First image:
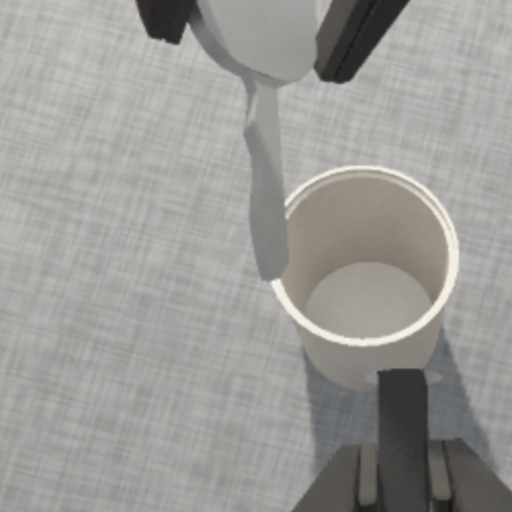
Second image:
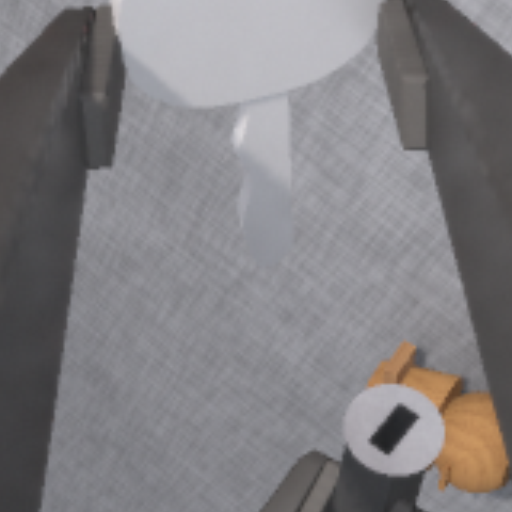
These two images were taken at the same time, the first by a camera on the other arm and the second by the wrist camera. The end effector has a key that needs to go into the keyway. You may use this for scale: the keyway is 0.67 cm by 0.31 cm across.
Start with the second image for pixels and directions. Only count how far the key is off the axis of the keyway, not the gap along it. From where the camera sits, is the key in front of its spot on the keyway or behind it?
behind
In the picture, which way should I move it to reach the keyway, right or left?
right
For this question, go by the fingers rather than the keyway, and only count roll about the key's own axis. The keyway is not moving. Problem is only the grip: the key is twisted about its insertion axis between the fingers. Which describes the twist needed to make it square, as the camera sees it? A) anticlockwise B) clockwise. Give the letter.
B
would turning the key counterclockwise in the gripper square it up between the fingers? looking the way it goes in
no
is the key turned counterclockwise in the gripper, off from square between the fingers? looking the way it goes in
yes
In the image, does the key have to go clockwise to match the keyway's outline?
No.
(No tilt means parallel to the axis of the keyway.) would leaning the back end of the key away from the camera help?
yes
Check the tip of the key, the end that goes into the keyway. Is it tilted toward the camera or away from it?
Away from it
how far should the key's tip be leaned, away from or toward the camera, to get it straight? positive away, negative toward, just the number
-3°
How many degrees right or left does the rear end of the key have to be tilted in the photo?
5° right.
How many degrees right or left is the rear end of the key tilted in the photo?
5° left.
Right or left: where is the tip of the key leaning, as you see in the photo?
right
